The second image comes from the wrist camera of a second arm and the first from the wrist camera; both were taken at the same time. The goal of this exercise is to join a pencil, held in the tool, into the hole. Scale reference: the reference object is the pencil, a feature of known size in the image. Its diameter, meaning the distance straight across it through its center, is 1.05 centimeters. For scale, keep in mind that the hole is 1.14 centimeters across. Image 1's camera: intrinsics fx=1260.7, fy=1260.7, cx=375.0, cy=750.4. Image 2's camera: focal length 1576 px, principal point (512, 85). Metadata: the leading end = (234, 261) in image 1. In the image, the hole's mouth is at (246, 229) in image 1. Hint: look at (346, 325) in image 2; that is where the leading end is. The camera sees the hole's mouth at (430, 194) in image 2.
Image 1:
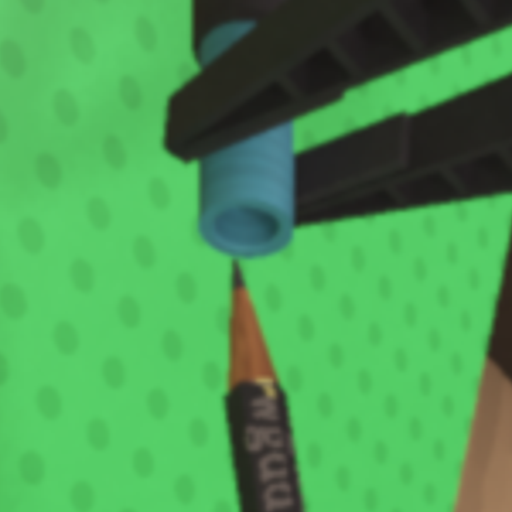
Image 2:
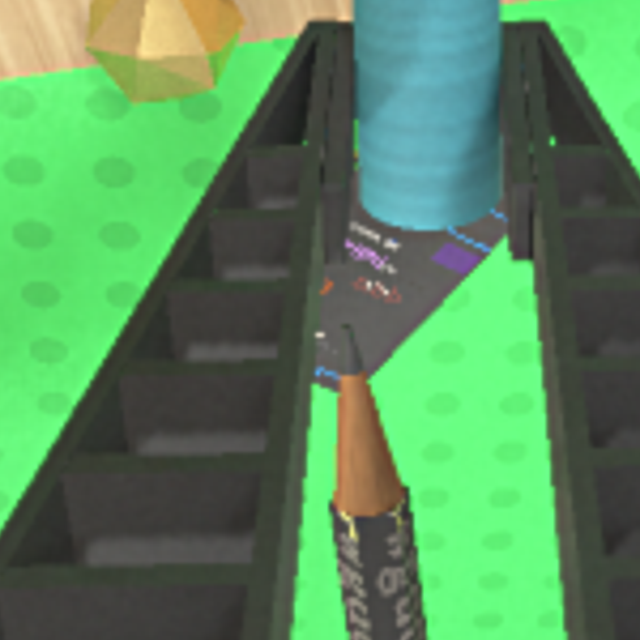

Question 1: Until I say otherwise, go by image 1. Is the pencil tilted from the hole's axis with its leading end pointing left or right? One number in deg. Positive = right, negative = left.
-7.6
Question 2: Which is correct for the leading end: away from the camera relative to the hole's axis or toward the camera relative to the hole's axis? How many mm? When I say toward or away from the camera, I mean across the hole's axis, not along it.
Toward, 12 mm
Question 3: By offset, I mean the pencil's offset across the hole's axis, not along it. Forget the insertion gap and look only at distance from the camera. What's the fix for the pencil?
Move it away from the camera.
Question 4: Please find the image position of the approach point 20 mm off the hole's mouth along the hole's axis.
(246, 330)
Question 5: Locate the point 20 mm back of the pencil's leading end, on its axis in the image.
(251, 369)
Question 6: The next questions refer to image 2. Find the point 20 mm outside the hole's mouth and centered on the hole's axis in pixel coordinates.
(434, 330)
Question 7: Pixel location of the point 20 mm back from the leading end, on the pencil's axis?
(365, 465)
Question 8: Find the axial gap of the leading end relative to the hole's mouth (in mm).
15 mm
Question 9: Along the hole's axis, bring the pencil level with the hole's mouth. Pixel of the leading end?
(340, 222)
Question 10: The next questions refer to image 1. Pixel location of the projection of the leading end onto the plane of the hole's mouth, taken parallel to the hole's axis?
(235, 184)
